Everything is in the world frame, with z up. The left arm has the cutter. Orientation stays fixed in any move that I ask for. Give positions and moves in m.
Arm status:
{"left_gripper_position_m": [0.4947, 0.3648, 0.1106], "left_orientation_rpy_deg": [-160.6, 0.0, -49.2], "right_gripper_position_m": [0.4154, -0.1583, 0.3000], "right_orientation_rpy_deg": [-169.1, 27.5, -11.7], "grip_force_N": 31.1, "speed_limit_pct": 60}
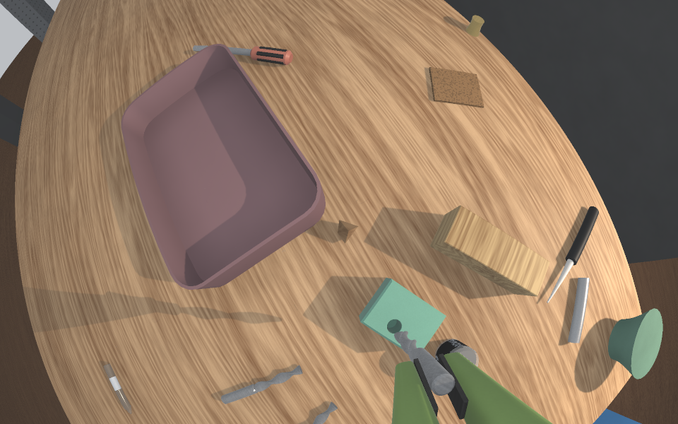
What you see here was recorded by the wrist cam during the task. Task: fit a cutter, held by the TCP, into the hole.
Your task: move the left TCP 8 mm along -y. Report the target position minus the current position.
[0.0000, -0.0080, 0.0000]
